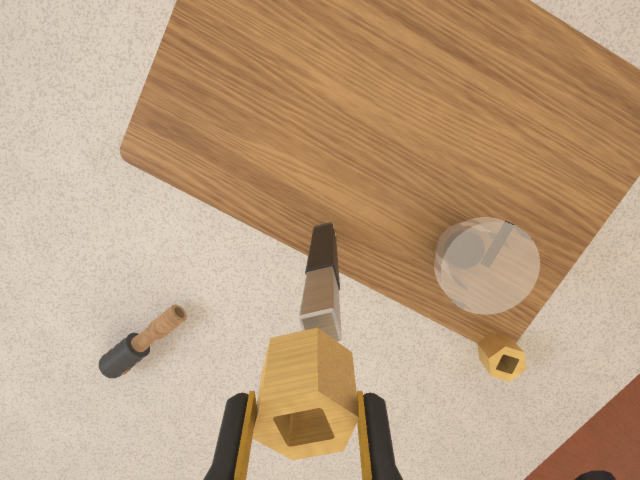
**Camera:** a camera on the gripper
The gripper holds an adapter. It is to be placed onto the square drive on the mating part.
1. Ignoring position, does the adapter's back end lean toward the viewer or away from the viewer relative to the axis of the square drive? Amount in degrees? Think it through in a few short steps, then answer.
If it were straight, the adapter would be seen about 32° from end-on
It's seen about 47° from end-on
Its back end leans 47 - 32 = 15° away from the viewer, so its leading end points toward the viewer
Final answer: 15° away
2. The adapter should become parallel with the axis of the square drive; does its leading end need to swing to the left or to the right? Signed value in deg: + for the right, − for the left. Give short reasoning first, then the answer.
Leading end at (306, 361)
20 mm back along its center line: (304, 420)
If it were straight, that would be at (301, 404)
The difference has a component of 3.8 px to the right
At about 3.87 px/mm, that's 3.8 / 3.87 = 1.0 mm
Its back end leans asin(1.0 / 20) = 3° that way, so its leading end points to the left
Final answer: +3
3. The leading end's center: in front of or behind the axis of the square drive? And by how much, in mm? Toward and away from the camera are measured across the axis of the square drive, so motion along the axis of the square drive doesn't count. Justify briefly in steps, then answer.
Leading end at (306, 361), square drive at (320, 329)
Gap along the axis ≈ 15.6 mm
Pushed straight on, it lands at (308, 336)
Its miss has a component of 8.0 px away from the viewer
Scale that way ≈ 2.63 px/mm
Offset = 8.0 / 2.63 = 3.0 mm
Final answer: 3.0 mm behind
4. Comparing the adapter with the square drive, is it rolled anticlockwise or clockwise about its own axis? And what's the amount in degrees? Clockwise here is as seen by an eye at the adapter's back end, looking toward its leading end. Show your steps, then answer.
Across its leading end, its midline runs from (264, 370) to (349, 352)
Matched to the square drive, that would run from (264, 369) to (349, 353)
So it's rolled about 1° anticlockwise
Final answer: 1° anticlockwise
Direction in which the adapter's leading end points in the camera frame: [-0.01, -0.49, 0.87]
